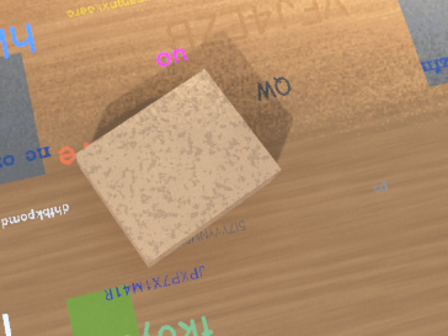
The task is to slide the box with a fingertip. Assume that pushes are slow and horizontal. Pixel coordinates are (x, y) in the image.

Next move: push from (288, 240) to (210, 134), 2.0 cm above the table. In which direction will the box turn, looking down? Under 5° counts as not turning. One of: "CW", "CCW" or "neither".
CCW
